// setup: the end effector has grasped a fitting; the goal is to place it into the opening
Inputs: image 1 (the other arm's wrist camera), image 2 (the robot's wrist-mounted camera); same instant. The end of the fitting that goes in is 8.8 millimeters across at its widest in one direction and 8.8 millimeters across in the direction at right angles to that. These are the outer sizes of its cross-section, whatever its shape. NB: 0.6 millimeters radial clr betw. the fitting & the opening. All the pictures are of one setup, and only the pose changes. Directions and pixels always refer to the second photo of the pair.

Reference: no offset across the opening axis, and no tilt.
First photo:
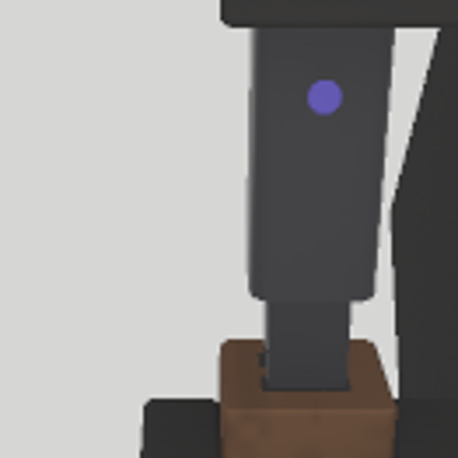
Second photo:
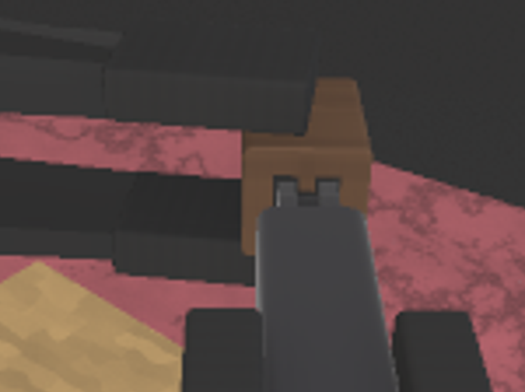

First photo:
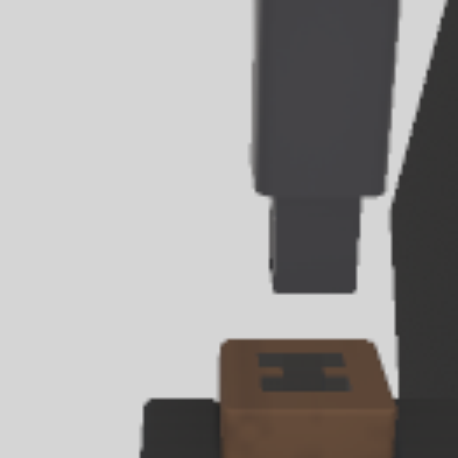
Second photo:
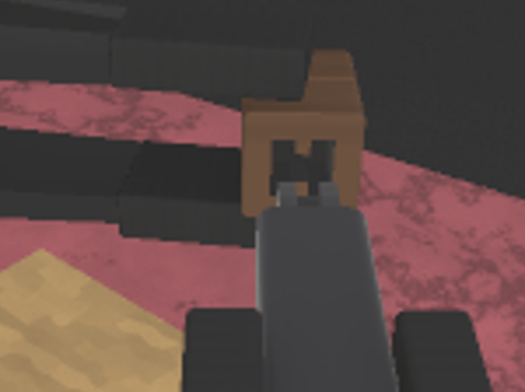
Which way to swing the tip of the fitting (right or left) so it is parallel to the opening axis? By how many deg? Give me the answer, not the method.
0 deg

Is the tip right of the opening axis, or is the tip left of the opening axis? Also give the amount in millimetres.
0.0 mm

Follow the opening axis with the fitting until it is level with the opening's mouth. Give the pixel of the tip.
(301, 169)

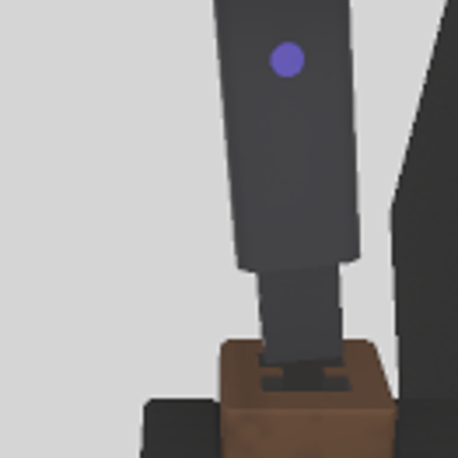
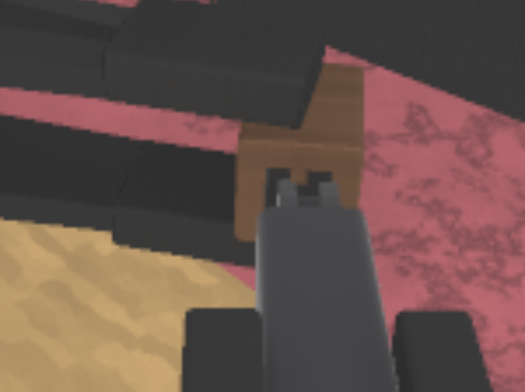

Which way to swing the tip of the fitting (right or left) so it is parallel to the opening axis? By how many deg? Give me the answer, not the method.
Right, 5 deg

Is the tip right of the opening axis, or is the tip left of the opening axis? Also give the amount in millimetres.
Right, 1.4 mm

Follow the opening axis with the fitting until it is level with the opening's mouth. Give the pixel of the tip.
(306, 196)

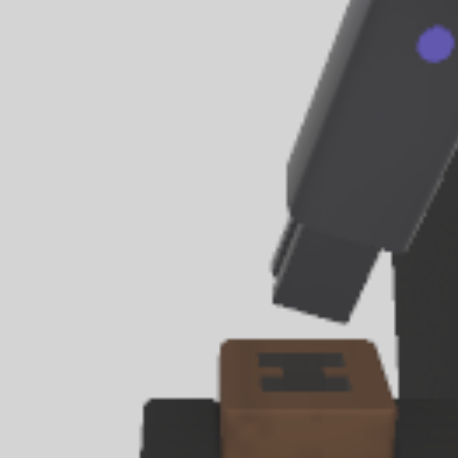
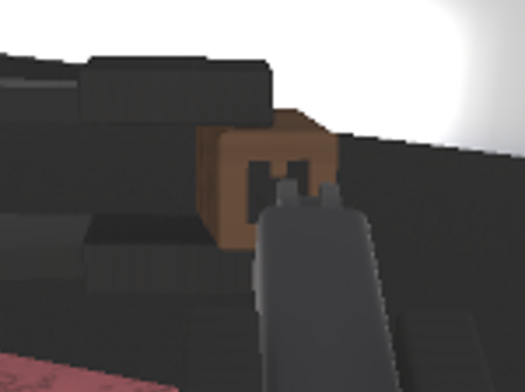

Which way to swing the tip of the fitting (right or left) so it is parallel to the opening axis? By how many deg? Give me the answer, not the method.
Left, 10 deg

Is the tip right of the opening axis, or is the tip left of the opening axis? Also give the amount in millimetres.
Right, 2.4 mm

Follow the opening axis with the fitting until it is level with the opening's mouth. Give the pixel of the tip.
(292, 193)

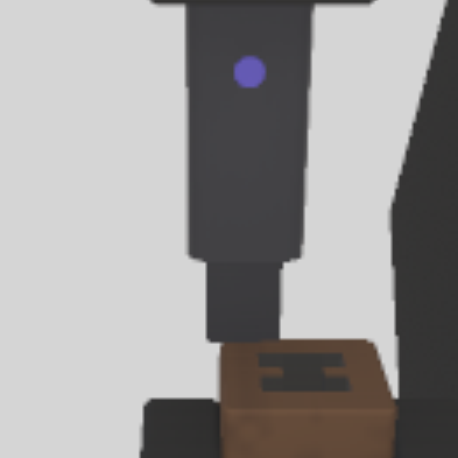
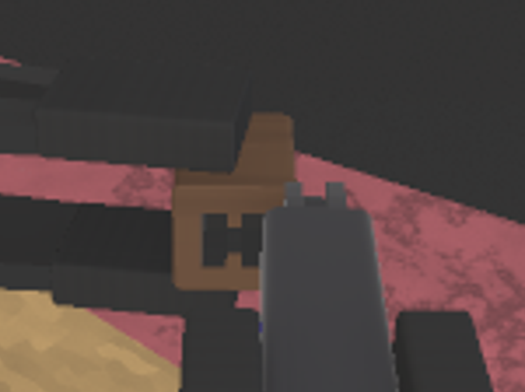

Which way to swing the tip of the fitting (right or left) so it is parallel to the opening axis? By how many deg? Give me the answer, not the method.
Left, 1 deg

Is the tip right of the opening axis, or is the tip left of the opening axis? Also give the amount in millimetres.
Right, 12.3 mm

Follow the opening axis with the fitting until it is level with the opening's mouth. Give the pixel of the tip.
(312, 204)
